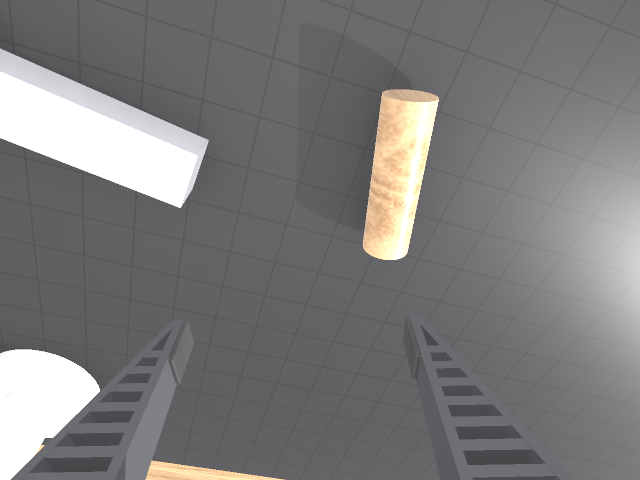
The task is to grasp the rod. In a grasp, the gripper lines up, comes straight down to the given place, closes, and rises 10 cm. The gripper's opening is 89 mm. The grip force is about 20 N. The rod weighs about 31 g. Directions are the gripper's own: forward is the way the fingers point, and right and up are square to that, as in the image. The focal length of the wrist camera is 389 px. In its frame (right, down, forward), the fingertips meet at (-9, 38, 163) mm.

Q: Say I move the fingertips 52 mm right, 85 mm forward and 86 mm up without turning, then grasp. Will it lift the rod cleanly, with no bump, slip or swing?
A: No.
